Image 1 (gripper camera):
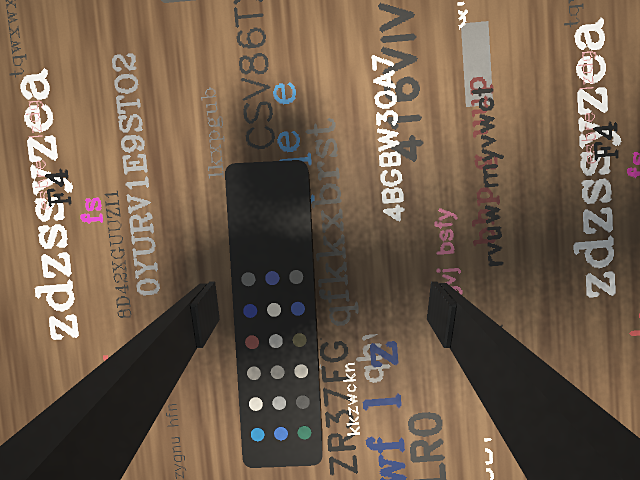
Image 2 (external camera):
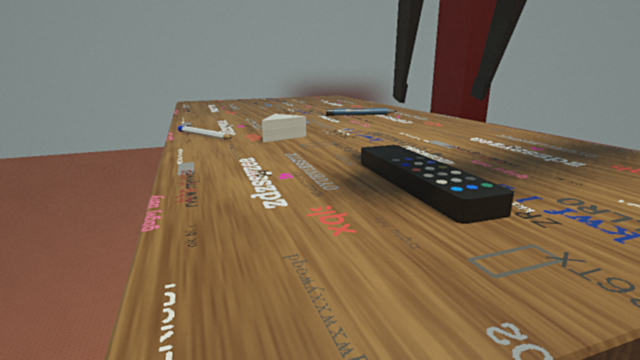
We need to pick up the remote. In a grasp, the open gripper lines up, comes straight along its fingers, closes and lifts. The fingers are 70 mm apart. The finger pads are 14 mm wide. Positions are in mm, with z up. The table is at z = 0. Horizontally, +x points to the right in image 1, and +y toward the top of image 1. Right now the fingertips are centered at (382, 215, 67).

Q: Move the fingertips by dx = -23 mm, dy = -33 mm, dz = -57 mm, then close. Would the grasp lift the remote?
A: Yes

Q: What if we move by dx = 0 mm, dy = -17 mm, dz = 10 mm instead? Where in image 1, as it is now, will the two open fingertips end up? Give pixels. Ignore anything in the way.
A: (207, 363) and (438, 363)

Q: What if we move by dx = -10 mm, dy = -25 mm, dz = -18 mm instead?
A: (209, 352) and (385, 352)
